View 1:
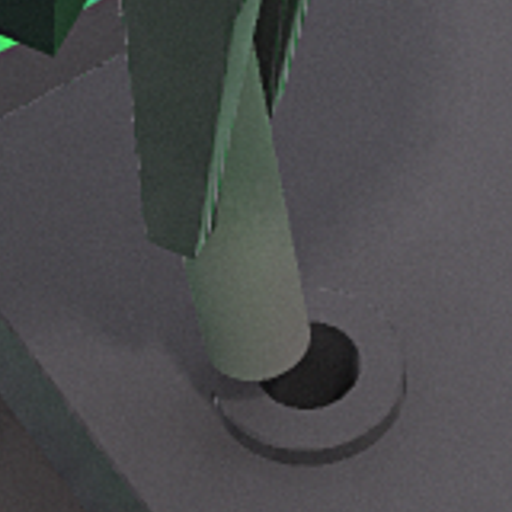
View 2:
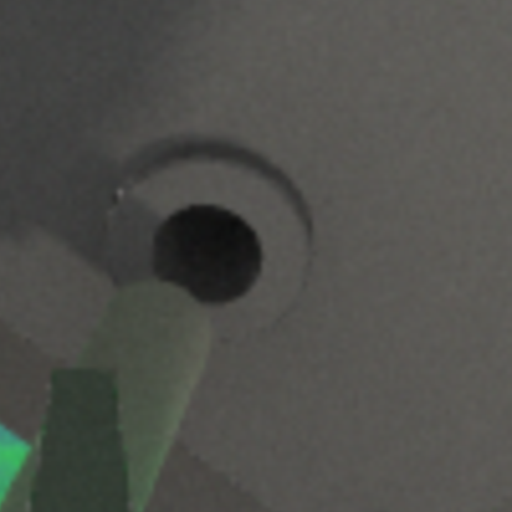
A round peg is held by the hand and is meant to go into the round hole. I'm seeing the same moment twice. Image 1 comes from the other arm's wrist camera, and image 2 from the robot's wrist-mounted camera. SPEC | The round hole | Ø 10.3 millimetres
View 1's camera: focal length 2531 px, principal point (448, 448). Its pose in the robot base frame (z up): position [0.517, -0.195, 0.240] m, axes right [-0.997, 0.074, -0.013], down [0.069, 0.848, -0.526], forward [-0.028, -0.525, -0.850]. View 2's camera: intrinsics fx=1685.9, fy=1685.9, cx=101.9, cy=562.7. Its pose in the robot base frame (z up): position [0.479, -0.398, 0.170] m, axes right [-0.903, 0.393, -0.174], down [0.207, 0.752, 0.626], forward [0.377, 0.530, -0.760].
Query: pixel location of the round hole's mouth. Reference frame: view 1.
(307, 365)
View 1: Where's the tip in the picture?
(257, 338)
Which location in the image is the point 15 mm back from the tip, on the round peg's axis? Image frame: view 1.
(234, 235)
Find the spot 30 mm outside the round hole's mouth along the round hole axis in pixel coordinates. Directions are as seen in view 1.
(287, 175)
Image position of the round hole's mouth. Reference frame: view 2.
(206, 255)
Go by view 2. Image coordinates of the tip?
(156, 330)
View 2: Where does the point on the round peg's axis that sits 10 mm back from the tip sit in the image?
(130, 386)
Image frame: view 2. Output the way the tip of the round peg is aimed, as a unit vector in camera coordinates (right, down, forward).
[0.25, -0.58, 0.77]
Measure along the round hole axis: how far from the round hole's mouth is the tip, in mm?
7.9 mm
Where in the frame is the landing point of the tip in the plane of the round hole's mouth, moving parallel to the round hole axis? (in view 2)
(169, 286)
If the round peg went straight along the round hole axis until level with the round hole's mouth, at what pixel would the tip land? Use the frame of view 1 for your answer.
(263, 384)
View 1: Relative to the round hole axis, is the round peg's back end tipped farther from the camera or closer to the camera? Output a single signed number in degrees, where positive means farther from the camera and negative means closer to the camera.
4
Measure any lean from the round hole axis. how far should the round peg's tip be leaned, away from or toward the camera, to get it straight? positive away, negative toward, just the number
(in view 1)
+4°
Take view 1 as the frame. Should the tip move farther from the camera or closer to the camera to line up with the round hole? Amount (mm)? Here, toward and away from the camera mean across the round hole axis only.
1.6 mm farther
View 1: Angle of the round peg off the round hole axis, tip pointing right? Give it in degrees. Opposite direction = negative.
3
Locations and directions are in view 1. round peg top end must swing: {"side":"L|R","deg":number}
{"side":"R","deg":3}
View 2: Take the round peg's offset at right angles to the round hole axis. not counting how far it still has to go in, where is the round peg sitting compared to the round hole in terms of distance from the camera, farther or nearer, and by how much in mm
farther, 4.1 mm
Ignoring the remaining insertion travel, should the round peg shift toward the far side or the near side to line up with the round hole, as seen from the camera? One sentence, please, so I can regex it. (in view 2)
It should shift toward the near side.
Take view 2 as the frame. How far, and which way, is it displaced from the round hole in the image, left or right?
2.5 mm left
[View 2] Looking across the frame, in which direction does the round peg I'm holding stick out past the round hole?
To the left.
